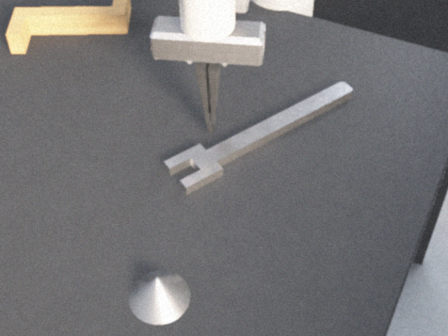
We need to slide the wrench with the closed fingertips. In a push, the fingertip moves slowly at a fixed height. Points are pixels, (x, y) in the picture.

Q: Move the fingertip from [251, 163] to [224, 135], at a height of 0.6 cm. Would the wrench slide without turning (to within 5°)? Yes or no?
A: No
